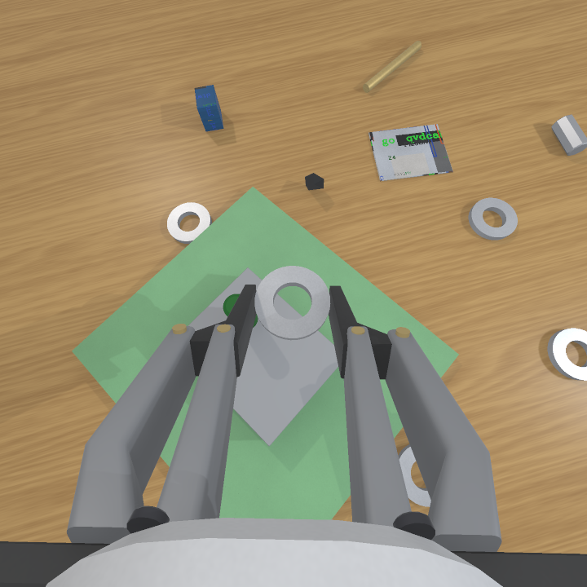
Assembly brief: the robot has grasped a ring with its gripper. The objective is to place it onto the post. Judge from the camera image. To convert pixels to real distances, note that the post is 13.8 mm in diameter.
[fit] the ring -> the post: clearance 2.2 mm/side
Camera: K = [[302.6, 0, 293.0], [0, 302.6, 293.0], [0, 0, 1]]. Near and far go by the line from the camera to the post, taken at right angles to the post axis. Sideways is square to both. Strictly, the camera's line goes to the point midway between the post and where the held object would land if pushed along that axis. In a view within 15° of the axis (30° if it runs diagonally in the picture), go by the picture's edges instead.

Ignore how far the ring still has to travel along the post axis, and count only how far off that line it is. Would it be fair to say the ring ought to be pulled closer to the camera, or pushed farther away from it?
pushed
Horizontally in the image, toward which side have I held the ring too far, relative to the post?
The right.
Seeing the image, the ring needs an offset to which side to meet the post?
The left
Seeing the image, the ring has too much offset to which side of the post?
The right
